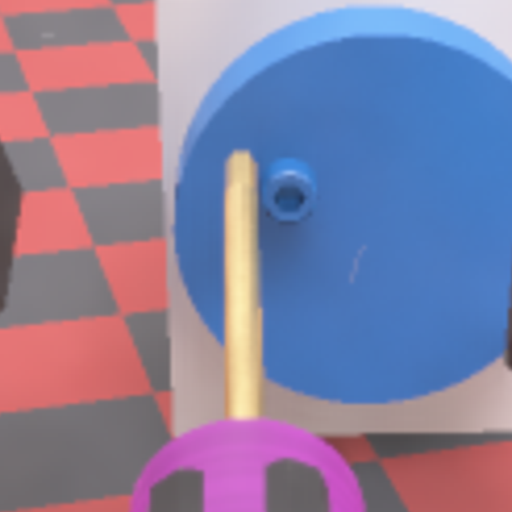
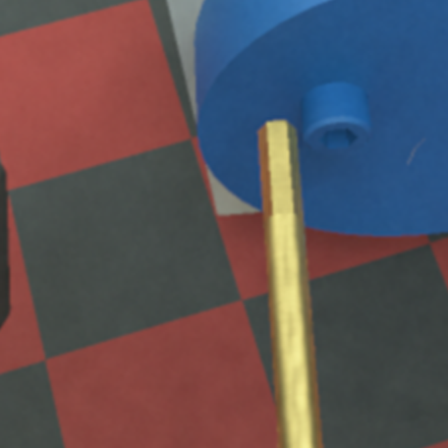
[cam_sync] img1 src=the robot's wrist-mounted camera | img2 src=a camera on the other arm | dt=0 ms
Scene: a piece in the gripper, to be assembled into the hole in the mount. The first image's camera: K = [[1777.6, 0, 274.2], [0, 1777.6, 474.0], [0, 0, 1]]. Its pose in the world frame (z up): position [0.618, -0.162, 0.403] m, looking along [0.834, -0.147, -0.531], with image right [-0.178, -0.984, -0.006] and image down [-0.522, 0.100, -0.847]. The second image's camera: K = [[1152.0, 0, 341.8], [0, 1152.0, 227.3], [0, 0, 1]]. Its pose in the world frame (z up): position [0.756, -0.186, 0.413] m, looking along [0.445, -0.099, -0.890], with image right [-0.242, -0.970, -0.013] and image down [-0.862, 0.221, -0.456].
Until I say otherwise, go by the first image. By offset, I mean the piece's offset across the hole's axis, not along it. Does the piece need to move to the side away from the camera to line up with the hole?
Yes
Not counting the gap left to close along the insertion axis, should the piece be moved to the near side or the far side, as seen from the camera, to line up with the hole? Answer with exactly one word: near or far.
far
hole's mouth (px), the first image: x=289, y=198
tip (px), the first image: x=240, y=163
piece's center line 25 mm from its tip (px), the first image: x=242, y=253
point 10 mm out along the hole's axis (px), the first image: x=292, y=232
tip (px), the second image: x=276, y=128
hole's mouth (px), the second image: x=338, y=138
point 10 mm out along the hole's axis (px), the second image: x=347, y=228
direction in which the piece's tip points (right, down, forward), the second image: [-0.09, -0.89, 0.46]
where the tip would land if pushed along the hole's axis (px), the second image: x=275, y=115
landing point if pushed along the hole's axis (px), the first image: x=240, y=159
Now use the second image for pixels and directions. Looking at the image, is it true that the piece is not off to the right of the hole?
Yes
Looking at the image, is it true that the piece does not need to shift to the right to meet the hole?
No
